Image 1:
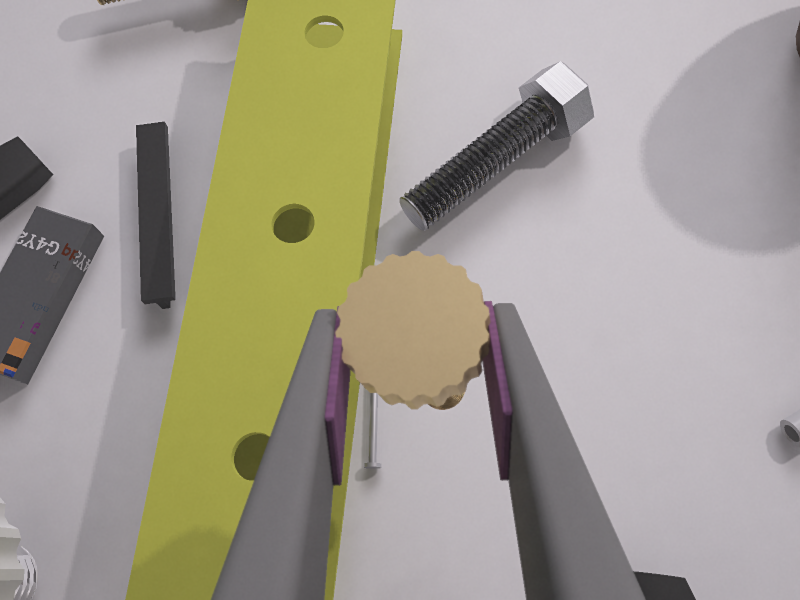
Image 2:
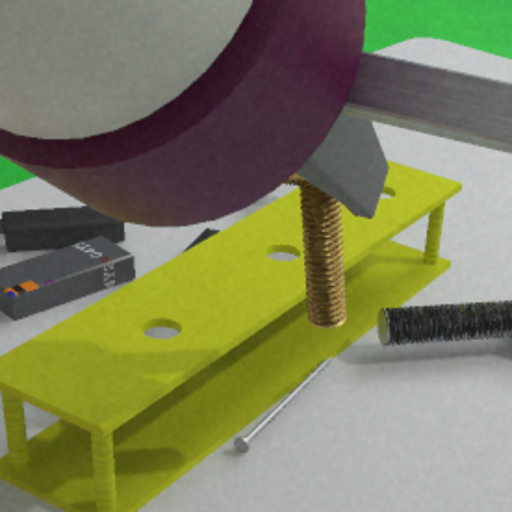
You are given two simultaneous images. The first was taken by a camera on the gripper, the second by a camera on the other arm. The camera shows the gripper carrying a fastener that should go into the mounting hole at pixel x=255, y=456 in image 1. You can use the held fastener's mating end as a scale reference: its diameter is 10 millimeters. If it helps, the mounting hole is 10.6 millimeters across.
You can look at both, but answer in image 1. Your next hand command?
Swing the fastener's back end 7 degrees right, pivoting on its tip. Shift the fastener 41 mm left and 13 mm down in the image. Then slide it straight in.
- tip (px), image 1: [442, 387]
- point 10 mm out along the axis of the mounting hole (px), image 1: [245, 449]
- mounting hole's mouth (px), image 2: [161, 328]
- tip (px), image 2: [327, 320]
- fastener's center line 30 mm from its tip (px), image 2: [320, 207]
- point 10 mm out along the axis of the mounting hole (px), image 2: [160, 294]
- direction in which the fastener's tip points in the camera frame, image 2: [0.05, 0.81, 0.58]
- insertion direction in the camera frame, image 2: [-0.07, 0.79, 0.61]
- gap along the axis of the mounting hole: 9 mm
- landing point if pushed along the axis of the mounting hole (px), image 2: [325, 351]
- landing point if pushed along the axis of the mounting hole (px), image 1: [441, 396]

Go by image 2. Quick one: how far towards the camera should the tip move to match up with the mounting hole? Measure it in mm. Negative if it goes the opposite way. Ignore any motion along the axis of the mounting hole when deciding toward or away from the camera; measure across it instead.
-9

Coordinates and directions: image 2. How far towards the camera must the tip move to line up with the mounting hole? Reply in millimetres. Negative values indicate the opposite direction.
-9

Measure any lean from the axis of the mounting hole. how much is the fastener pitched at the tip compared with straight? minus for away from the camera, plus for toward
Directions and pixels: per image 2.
+3°

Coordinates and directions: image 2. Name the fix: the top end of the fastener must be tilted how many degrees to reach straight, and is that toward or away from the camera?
3 degrees toward the camera

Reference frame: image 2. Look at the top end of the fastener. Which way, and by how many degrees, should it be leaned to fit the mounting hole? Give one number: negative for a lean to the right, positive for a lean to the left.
-7°

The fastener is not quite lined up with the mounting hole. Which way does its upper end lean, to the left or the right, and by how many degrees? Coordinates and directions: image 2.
To the left, 7°
